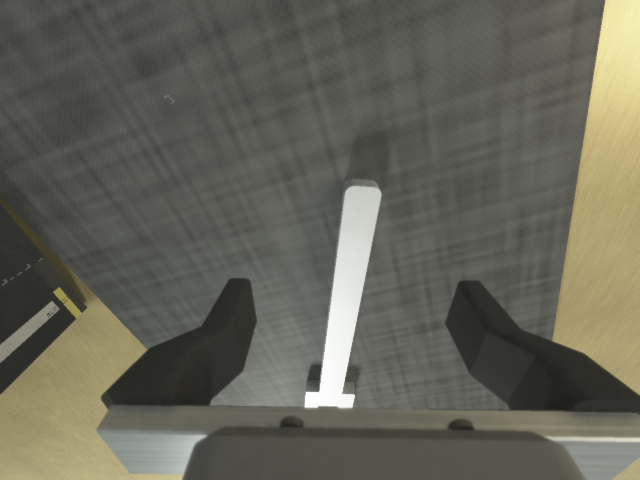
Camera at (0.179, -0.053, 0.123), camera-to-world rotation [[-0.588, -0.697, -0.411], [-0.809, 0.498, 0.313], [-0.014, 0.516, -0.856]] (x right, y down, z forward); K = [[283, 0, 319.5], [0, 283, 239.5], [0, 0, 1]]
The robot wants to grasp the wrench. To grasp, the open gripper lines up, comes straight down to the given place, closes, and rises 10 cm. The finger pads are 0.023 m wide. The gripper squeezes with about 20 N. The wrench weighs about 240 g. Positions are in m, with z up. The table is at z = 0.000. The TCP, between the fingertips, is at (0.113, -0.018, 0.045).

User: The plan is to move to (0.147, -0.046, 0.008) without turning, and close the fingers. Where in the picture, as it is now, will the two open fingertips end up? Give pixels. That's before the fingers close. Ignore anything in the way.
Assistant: (266, 156) and (449, 157)

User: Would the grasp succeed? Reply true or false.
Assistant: false
